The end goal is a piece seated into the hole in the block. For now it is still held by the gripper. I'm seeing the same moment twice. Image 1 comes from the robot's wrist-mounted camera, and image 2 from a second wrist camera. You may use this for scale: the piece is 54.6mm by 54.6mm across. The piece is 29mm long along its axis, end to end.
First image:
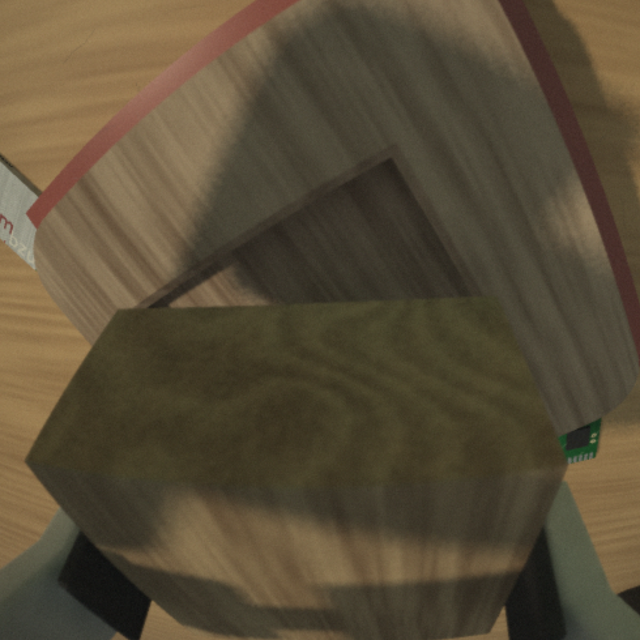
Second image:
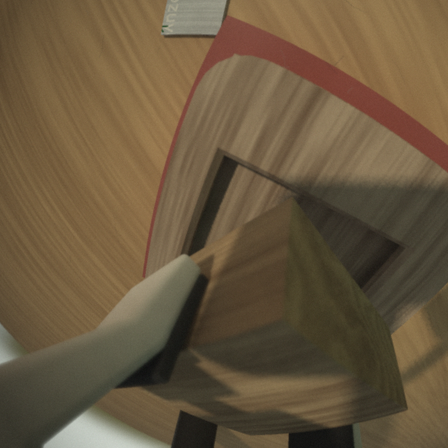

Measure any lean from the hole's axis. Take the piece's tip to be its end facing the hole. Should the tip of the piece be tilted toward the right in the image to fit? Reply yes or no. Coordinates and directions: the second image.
yes

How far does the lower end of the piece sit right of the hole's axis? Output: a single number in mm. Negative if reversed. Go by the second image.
-1.3

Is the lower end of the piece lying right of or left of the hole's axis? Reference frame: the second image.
Left

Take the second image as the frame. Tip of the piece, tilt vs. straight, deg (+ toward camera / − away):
3°

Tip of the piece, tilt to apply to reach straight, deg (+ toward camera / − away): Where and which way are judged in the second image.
-3°

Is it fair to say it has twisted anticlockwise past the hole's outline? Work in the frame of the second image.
No

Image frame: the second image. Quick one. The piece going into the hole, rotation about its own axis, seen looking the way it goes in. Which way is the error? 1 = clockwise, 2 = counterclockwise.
1
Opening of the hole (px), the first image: [333, 378]
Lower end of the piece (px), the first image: [318, 436]
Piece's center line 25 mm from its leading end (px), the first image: [311, 571]
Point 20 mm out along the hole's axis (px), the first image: [321, 460]
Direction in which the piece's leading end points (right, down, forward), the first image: [-0.10, -0.50, 0.86]
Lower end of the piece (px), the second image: [266, 312]
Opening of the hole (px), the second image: [276, 280]
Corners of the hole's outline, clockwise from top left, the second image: [221, 157], [407, 251], [312, 349], [174, 297]
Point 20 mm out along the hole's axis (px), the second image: [269, 329]
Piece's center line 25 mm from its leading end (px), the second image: [258, 393]
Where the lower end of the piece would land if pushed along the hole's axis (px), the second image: [272, 279]
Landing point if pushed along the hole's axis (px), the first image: [328, 381]
